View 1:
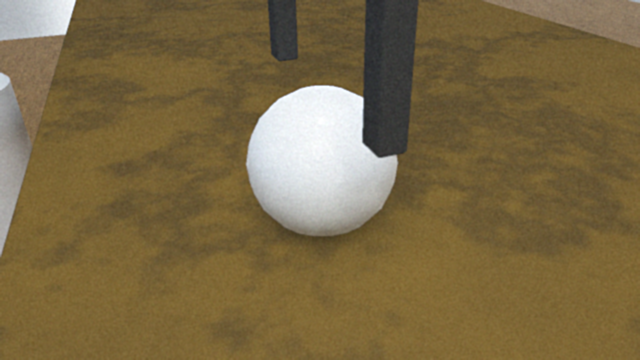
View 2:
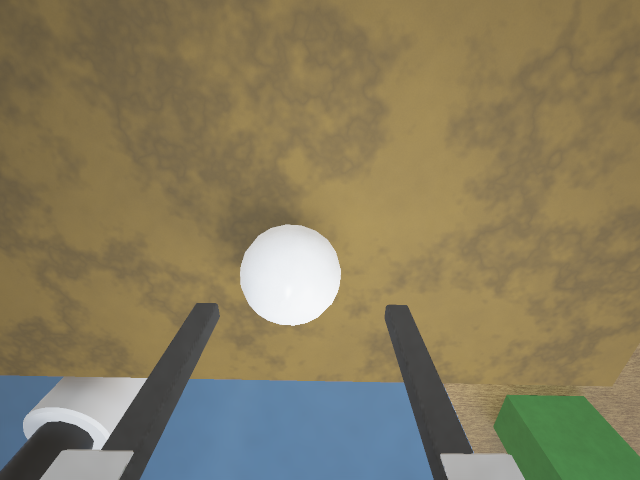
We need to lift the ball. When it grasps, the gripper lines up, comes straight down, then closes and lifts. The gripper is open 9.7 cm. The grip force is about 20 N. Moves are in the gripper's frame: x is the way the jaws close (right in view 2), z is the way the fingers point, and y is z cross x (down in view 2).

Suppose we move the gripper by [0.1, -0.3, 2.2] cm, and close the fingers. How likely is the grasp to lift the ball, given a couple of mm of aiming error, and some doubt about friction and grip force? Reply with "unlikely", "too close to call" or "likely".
too close to call

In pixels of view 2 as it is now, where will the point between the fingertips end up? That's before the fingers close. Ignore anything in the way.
[305, 284]

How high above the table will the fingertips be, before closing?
5.0 cm
